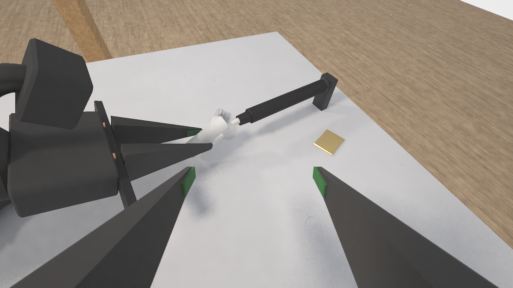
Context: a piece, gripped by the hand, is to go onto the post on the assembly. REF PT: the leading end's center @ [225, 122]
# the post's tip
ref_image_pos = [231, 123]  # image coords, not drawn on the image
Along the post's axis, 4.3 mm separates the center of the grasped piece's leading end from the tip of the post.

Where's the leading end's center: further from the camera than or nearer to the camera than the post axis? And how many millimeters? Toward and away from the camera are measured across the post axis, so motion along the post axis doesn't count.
Unclear from this view: probably between 9 mm nearer and 5 mm further. I'd look again from closer, or from another side.
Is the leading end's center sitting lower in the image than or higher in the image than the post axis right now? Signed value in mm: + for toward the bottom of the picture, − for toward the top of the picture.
-3
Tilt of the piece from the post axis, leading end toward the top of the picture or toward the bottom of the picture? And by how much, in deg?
15° up
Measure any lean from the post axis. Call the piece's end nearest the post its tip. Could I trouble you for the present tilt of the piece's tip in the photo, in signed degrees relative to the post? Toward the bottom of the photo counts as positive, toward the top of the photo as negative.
-15°
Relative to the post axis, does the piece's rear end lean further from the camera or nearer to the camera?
further
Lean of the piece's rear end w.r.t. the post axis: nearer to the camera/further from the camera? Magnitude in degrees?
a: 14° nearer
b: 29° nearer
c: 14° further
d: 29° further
c
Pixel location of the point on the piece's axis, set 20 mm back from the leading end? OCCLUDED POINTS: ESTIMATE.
[209, 134]
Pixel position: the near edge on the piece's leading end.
[226, 122]
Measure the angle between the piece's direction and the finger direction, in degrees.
43
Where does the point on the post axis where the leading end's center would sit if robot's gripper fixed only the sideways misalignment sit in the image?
[227, 125]
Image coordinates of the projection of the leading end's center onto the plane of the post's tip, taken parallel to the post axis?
[229, 120]
